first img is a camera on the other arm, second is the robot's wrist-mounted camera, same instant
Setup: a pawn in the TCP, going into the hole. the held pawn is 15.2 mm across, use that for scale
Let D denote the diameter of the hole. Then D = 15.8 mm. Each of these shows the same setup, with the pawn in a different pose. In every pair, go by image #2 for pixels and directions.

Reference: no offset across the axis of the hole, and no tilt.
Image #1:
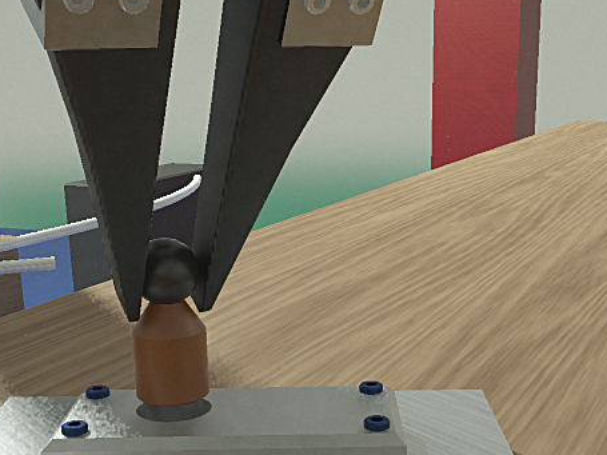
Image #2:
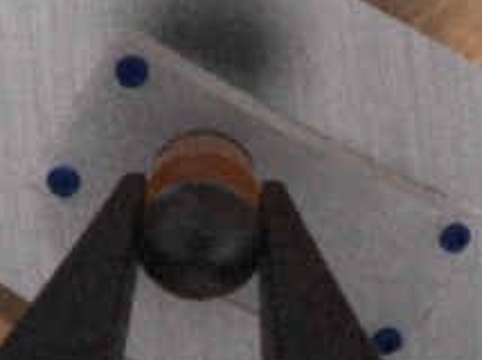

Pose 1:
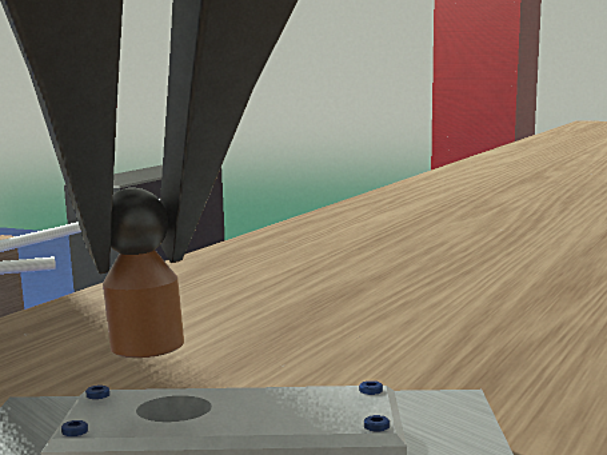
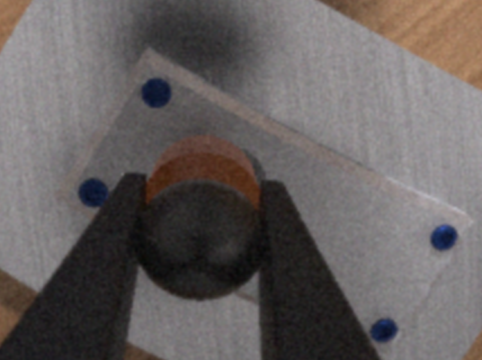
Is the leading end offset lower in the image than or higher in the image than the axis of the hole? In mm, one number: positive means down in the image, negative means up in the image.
-4.1
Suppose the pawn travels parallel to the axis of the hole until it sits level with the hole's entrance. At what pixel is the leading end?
(201, 164)
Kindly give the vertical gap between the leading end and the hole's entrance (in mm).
12.9 mm

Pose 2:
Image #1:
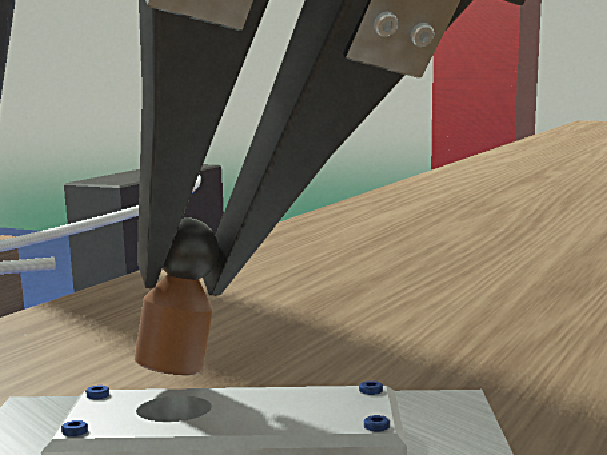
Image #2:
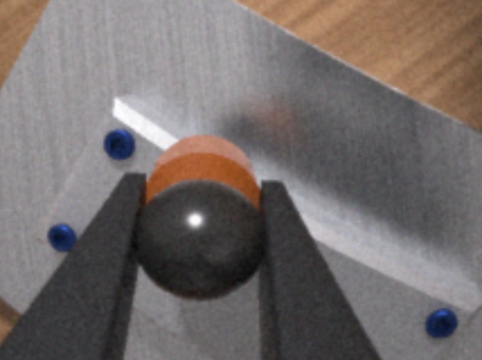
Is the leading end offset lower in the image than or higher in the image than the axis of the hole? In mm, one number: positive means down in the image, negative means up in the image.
-12.6
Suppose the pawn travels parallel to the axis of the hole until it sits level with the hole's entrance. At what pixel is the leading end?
(211, 175)
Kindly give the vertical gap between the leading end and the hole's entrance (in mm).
5.1 mm

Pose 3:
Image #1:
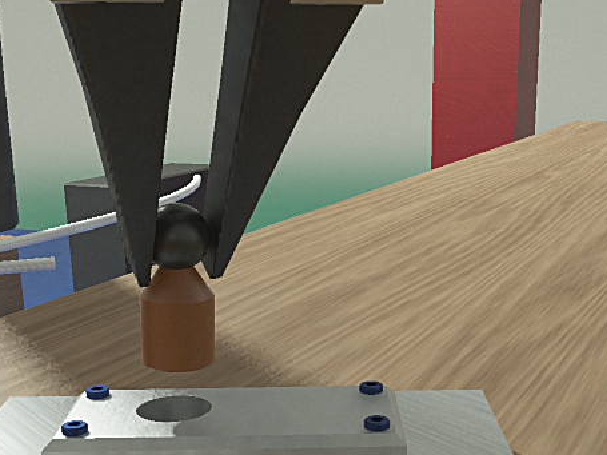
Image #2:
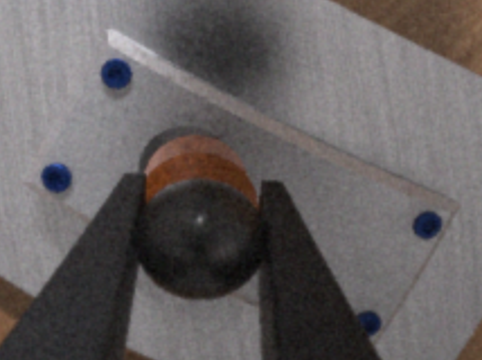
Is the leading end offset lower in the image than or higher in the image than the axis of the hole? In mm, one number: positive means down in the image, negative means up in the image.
-0.4
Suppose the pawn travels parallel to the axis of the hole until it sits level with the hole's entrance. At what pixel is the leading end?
(197, 169)
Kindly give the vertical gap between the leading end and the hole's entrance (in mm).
9.8 mm

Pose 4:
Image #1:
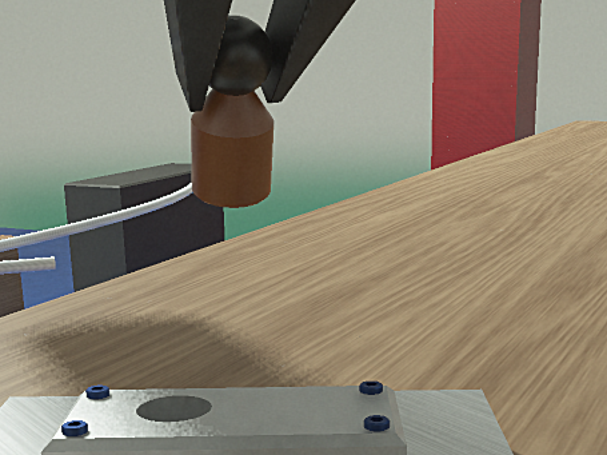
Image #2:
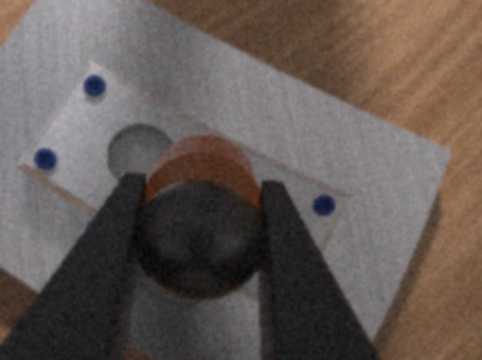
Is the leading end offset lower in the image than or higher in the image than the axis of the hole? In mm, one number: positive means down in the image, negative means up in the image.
+10.3
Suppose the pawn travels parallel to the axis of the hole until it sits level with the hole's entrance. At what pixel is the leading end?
(188, 202)
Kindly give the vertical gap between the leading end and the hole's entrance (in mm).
45.9 mm

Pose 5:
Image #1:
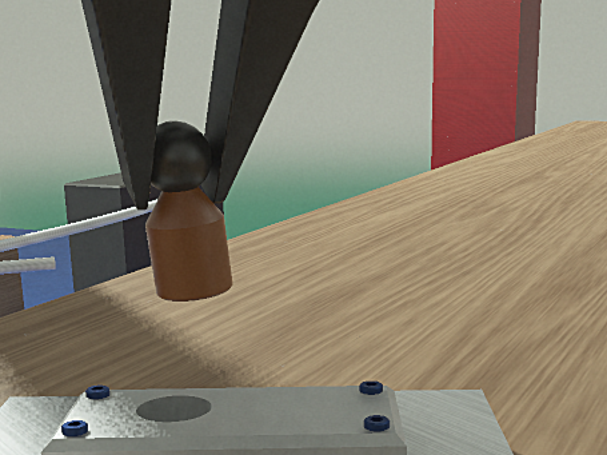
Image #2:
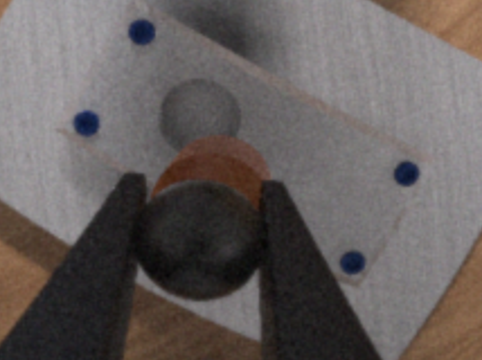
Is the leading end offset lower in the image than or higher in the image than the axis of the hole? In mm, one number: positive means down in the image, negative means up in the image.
+6.5
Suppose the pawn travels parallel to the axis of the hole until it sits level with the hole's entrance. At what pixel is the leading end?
(217, 150)
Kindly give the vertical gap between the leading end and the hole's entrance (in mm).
26.2 mm
